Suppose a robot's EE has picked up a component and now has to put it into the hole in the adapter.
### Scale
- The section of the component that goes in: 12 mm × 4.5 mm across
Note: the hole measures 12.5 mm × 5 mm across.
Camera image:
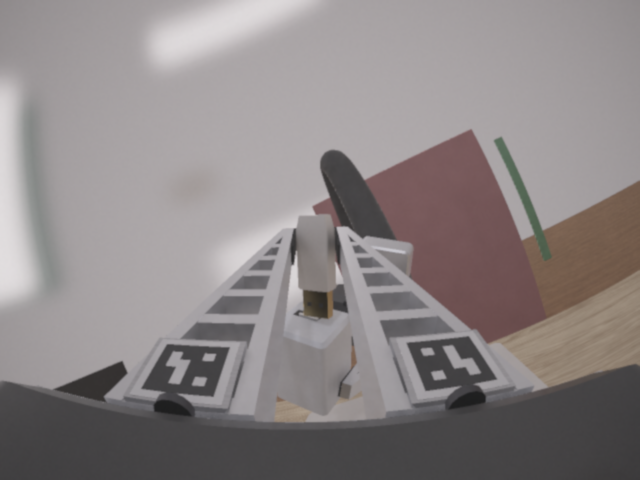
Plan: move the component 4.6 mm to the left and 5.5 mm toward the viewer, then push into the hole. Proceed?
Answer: No. That move goes the wrong way. Tilt the component's tail end 14° toward the viewer, pivoting on its tip. Roll it 2° clockwise, as seen from its tail end. Shift the component 4.6 mm to the left and 5.5 mm away from the viewer. Then push it straight in.
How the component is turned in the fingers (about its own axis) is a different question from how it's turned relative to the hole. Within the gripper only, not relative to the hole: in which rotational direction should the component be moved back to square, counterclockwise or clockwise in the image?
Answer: Counterclockwise
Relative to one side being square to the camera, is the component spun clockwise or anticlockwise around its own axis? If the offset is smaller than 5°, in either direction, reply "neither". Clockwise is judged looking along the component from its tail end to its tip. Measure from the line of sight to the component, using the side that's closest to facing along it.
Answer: Clockwise
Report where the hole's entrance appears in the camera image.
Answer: (307, 315)
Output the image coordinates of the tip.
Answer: (318, 316)
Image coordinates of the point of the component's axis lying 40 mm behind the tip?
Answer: (314, 220)
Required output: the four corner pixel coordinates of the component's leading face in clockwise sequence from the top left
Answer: (303, 315), (308, 312), (333, 316), (328, 319)
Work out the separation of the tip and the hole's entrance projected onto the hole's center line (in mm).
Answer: 3.0 mm
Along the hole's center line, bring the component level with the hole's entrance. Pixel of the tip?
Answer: (318, 321)
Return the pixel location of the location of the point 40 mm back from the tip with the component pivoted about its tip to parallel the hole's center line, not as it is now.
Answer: (315, 225)
